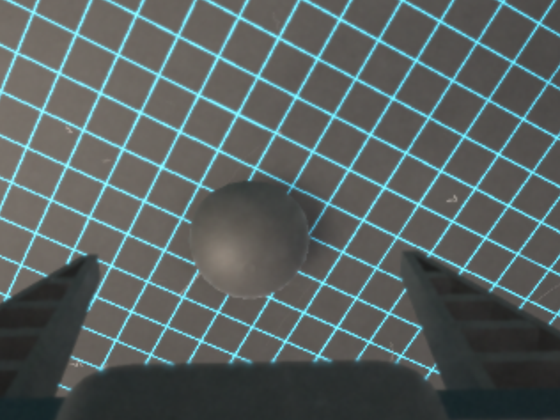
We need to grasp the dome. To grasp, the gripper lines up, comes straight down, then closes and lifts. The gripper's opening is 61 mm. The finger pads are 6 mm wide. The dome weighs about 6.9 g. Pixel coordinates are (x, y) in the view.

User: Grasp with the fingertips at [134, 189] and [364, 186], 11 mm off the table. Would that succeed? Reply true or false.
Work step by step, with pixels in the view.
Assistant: Way in: clear.
Between the pads: nothing. They close 4 mm to the side of it.
Answer: false
